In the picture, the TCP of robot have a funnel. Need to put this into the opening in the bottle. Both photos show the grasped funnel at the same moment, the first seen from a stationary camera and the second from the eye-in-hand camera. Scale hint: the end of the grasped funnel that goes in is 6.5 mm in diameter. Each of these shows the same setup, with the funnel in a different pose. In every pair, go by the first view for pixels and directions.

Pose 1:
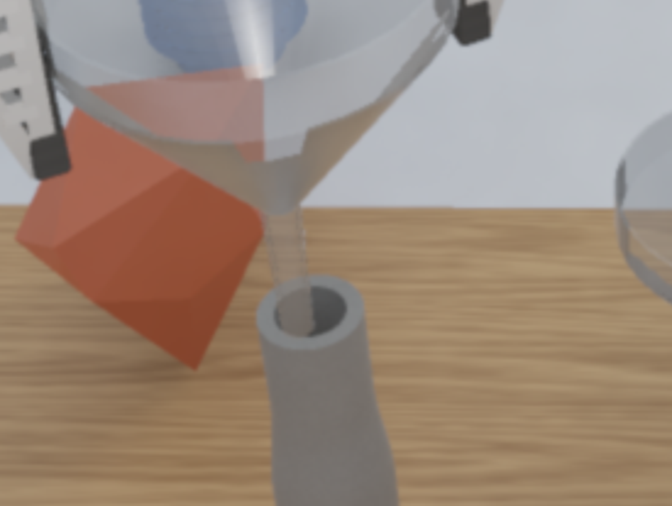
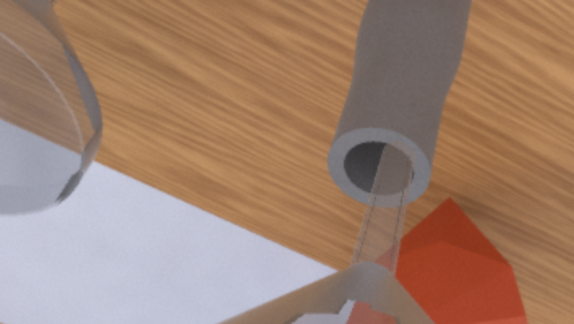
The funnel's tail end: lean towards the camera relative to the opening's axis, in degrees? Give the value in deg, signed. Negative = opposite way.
0
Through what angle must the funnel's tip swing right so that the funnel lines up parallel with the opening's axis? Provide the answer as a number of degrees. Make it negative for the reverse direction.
0
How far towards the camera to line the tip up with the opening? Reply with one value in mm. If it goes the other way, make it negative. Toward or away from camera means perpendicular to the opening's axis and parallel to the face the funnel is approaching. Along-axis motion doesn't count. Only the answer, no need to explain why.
-10.4
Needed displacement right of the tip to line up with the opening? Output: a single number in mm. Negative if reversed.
2.4
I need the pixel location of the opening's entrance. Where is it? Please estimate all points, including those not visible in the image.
(310,311)

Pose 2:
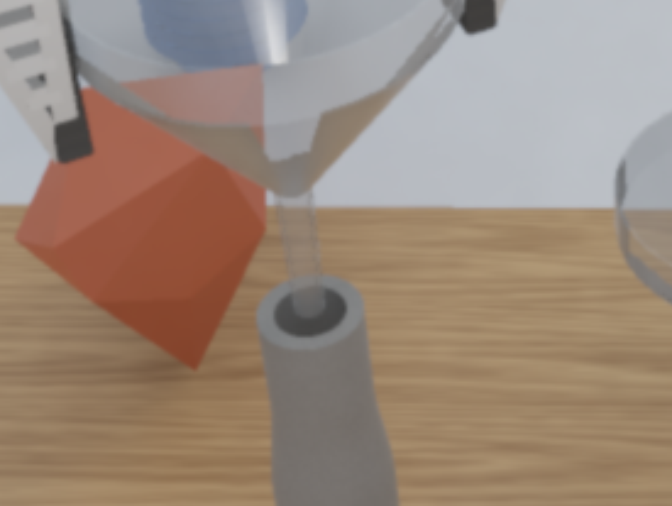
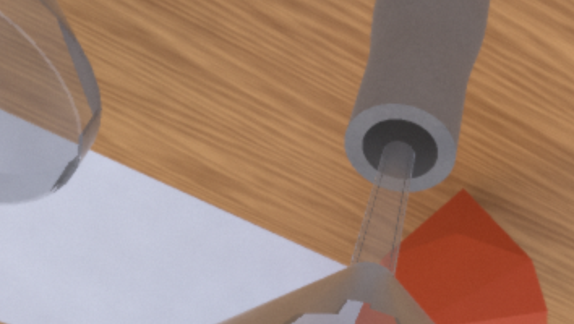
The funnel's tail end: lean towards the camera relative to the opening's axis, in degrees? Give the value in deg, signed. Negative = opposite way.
0
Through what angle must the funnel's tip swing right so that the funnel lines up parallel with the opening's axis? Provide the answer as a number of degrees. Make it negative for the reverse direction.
0
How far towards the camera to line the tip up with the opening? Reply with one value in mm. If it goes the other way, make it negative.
0.0
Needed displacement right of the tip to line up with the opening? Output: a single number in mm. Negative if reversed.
0.0
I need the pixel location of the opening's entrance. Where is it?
(310,311)

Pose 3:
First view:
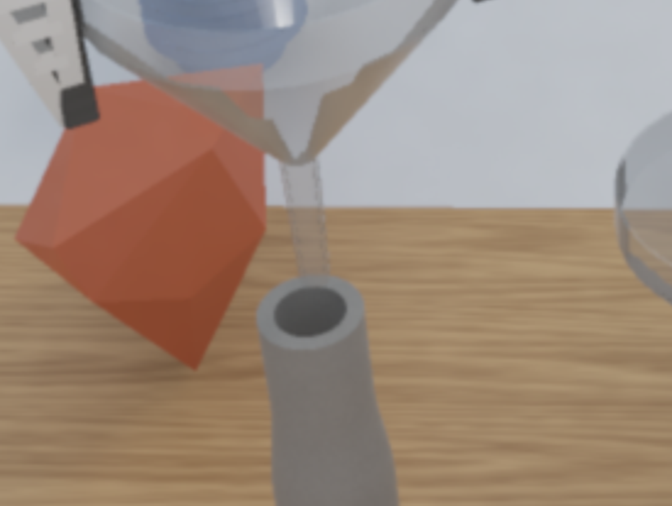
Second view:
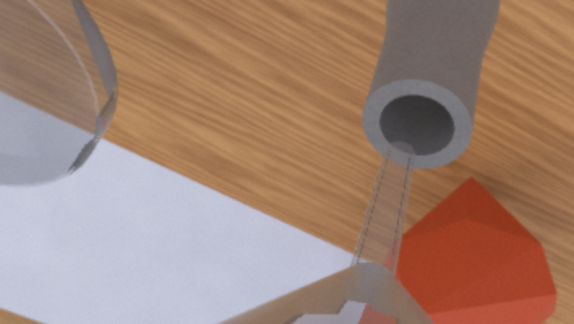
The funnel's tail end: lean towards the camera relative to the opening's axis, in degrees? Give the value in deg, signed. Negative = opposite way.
0
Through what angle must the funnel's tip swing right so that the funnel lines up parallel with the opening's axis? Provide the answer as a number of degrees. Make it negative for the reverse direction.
0
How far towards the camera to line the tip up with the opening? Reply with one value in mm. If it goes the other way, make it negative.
2.0
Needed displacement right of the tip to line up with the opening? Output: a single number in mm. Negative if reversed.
-1.6
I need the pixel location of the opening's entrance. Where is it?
(310,311)
